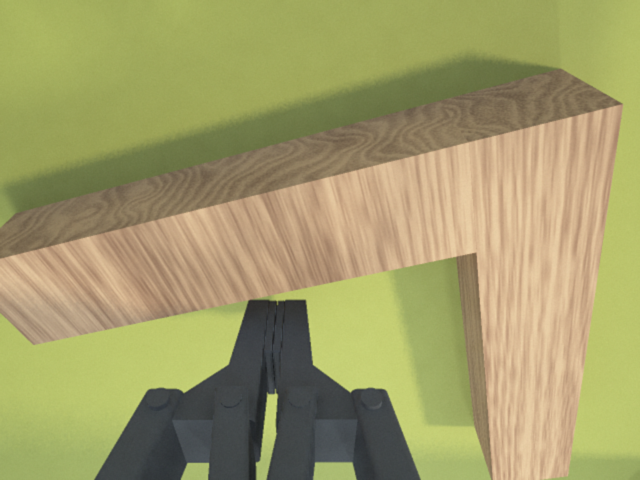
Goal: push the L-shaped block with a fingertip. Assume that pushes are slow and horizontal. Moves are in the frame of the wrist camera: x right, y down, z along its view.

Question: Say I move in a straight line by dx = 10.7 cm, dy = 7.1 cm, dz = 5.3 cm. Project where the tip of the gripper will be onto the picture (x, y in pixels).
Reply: [551, 469]

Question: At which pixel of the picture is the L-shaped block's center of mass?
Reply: [401, 291]

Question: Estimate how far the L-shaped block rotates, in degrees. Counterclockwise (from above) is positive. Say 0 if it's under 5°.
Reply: 11

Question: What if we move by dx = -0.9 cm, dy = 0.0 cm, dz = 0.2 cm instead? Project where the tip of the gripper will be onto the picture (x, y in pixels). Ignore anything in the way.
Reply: [249, 320]

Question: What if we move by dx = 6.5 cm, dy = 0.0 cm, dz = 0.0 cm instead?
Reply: [507, 321]
